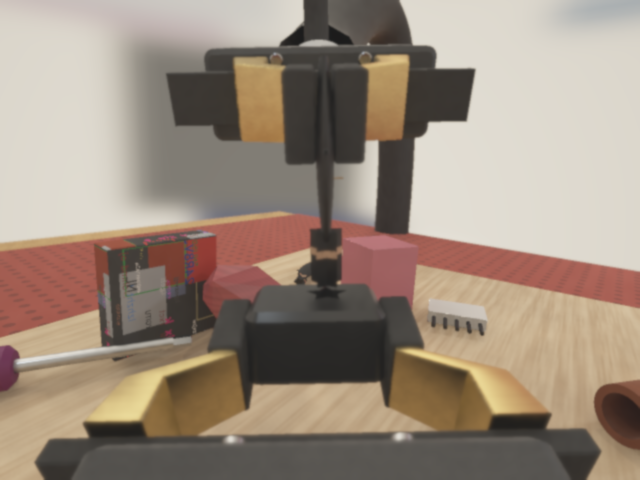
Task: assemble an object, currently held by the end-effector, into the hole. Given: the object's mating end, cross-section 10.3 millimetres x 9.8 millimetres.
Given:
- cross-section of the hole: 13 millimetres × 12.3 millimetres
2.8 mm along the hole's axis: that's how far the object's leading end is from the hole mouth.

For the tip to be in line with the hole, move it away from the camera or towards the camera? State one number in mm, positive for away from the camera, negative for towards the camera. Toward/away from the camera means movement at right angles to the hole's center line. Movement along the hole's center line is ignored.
-2.1
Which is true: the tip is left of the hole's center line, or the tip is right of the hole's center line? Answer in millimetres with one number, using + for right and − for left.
+0.1
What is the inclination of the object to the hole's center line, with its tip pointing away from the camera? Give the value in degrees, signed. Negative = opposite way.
+5
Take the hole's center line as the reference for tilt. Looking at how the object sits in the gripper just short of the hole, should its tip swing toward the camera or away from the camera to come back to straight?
Its tip should swing 5° toward the camera.
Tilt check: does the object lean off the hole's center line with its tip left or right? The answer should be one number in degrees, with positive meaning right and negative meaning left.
0
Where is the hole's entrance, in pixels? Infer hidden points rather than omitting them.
(326, 292)
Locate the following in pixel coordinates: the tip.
(326, 282)
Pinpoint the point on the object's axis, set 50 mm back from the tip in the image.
(324, 124)
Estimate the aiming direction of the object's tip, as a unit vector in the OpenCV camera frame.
[0.02, 0.96, 0.27]
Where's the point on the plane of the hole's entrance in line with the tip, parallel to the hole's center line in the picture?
(326, 290)
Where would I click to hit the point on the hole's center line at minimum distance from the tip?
(326, 284)
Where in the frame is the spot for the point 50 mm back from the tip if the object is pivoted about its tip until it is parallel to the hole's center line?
(324, 125)
